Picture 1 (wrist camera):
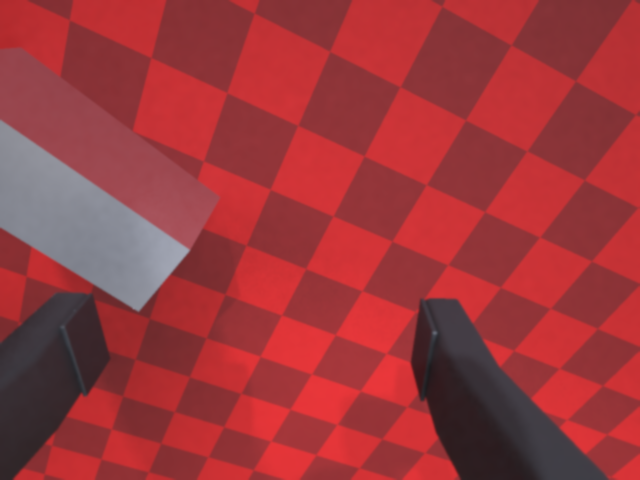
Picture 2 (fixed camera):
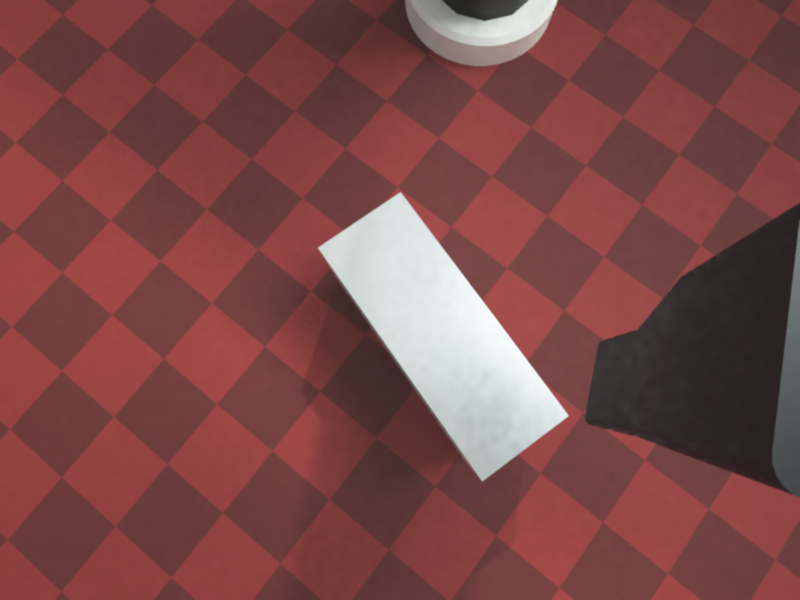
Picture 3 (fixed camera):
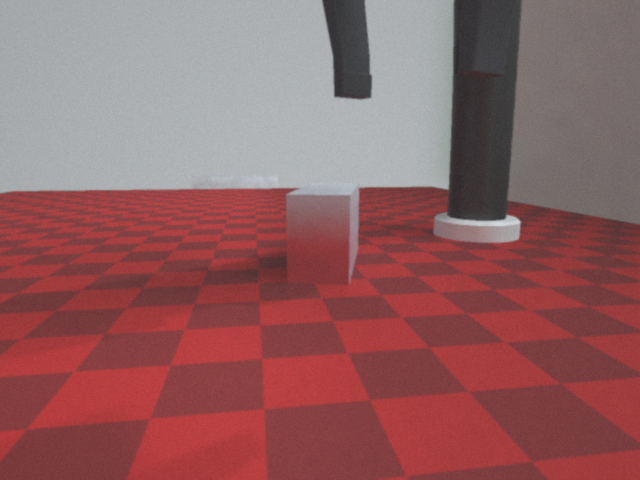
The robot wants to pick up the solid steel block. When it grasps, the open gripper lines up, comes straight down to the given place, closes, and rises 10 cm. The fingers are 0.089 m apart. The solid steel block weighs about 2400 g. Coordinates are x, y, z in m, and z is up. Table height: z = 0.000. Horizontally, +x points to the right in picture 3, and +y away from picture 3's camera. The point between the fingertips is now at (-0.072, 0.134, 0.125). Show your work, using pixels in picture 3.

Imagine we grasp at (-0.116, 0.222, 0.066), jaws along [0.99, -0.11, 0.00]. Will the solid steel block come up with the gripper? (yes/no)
Open fingertips: (270, 182) and (382, 183)
Their height above the table: 0.066 m
Way in: clear.
Between the pads: nothing. They close 0.004 m short of it.
Answer: no
